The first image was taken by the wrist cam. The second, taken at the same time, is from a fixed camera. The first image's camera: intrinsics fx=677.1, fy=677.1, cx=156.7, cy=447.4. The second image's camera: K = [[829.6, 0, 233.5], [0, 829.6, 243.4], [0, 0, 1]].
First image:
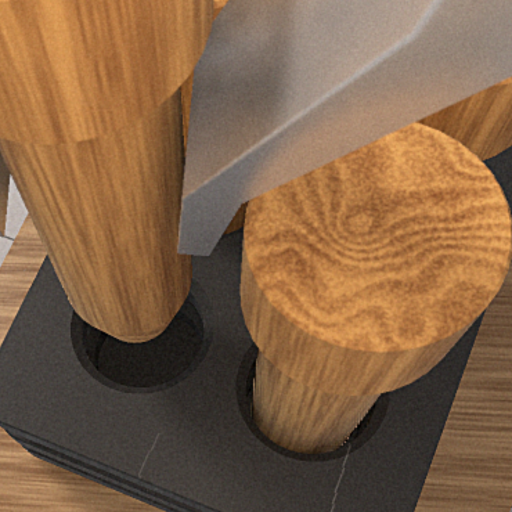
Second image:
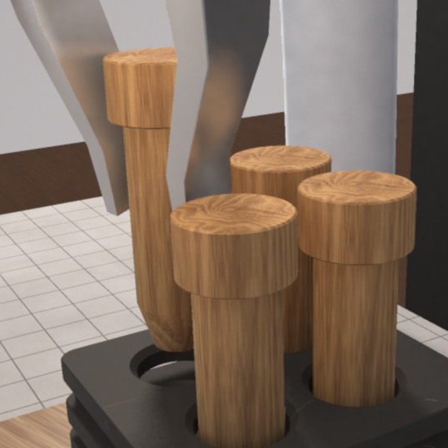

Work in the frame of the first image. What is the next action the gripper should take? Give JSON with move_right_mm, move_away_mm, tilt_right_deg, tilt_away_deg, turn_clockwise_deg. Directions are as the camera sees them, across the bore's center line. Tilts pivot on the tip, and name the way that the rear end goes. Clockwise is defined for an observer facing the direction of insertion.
{"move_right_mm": 0.1, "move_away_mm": -0.6, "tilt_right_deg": 0, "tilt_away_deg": 0, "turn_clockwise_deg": 0}

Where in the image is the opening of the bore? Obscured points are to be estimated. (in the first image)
[141, 325]

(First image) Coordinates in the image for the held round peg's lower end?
[136, 308]

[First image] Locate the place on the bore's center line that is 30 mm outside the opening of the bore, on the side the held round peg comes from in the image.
[120, 247]

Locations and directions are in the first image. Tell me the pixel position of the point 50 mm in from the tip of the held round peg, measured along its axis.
[90, 128]

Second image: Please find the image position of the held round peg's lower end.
[178, 340]

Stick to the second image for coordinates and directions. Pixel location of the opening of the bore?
[179, 361]

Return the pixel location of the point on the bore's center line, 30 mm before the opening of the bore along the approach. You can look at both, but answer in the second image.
[173, 266]

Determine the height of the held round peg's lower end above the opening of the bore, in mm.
6.6 mm

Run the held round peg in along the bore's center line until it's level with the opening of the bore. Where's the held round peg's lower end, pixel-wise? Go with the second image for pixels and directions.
[180, 360]

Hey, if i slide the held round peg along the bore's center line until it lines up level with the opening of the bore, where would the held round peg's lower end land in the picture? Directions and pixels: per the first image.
[140, 322]
